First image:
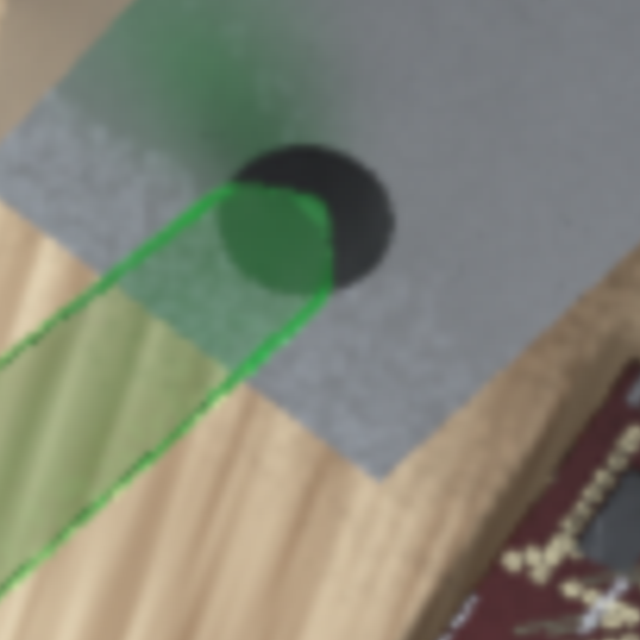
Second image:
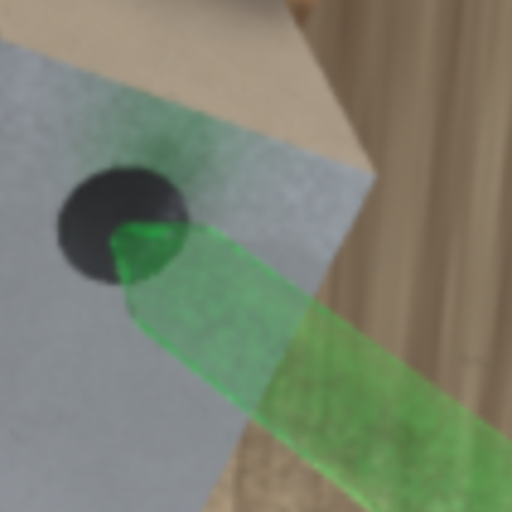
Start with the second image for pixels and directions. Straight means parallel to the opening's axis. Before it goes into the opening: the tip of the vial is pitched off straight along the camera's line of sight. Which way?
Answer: Toward the lens
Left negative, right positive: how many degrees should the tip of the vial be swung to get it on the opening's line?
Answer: 21°
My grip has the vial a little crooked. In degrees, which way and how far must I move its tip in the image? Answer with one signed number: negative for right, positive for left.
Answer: -21°
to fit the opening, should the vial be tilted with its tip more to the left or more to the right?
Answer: right
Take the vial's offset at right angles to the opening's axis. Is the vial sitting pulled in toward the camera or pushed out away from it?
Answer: Pushed out away from the camera, 0.9 mm.
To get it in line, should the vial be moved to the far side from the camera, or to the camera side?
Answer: To the camera side, 0.9 mm.
